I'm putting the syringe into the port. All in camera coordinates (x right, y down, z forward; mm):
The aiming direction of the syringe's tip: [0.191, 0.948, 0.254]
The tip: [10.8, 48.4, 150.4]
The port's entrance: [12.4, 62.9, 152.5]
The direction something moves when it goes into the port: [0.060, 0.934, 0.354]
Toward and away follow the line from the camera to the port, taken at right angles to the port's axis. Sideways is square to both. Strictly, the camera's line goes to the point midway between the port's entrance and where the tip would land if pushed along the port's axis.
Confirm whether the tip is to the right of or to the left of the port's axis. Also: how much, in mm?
0.8 mm left
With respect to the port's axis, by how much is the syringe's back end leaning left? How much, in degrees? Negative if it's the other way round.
8
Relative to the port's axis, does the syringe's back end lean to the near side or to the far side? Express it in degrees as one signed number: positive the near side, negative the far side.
-5
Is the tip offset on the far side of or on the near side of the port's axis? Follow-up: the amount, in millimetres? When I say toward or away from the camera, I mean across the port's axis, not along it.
3.2 mm to the far side
